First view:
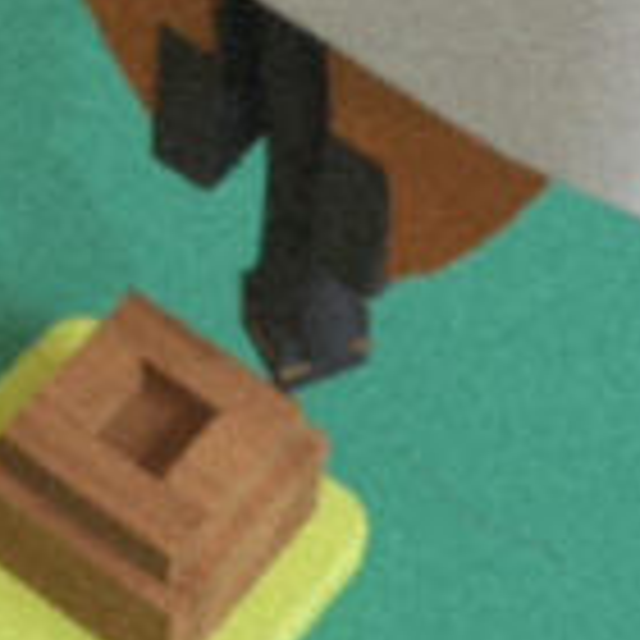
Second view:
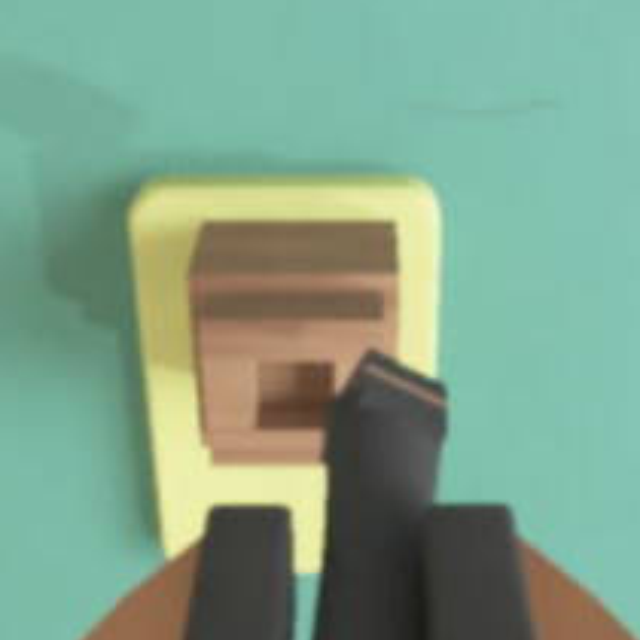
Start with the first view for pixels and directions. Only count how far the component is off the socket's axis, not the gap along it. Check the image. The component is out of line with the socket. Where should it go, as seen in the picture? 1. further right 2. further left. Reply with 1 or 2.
2

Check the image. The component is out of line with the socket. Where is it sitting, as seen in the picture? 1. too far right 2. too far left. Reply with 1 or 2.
1

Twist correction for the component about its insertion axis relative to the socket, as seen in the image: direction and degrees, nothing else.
counterclockwise 28°

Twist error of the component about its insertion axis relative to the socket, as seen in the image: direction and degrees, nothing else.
clockwise 28°

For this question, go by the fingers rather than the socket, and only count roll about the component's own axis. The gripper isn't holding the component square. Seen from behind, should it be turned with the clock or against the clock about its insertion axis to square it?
It should be turned against the clock.

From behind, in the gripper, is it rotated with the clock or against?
with

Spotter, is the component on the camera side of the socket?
No

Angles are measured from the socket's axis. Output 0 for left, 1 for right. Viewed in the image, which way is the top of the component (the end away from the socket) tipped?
0

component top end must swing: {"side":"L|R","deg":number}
{"side":"R","deg":3}
